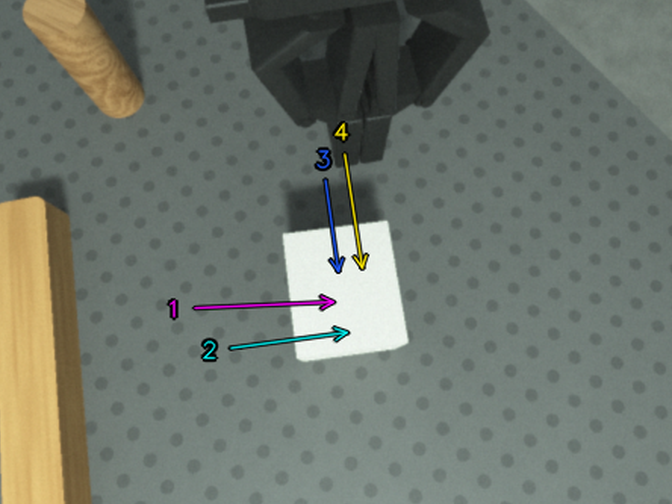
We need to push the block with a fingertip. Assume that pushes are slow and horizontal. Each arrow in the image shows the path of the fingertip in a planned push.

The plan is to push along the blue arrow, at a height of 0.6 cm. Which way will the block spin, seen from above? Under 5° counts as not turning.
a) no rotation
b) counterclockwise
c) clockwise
a
